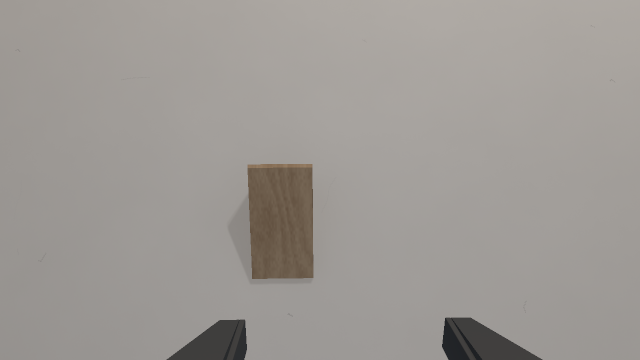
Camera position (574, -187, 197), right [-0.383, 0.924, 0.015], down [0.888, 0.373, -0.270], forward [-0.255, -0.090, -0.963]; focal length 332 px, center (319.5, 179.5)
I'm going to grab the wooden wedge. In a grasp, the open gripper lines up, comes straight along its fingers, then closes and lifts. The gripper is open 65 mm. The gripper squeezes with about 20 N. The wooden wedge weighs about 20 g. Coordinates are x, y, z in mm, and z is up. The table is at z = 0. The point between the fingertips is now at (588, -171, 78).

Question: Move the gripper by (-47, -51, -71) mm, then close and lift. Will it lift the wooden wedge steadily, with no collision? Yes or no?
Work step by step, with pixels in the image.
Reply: Open fingertips: (227, 194) and (338, 194)
Their height above the table: 7 mm
Way in: clear.
The fingers overlap it by 17 mm from their tips.
Width at the pads: 33 mm
Once gripped, the pads press on it head-on.
Weight: about 20 g
Center of mass: (282, 210)
The pads can hold that.
Answer: Yes

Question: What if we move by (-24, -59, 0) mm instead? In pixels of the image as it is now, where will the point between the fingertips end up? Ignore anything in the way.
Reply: (217, 200)

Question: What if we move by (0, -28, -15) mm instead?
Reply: (273, 295)

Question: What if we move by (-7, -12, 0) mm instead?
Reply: (319, 296)
